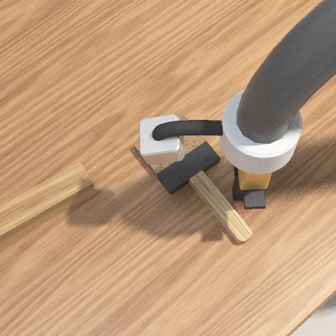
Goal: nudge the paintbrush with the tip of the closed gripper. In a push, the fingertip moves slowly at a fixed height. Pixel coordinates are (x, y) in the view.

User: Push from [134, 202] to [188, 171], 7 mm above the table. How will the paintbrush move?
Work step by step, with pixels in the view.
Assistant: In the view, it goes mostly right.
The center of mass is at [190, 170].
The push's line passes through the center of mass.
Pushing right, through the center of mass, slides it with almost no turn.
Answer: It slides along with almost no turn.
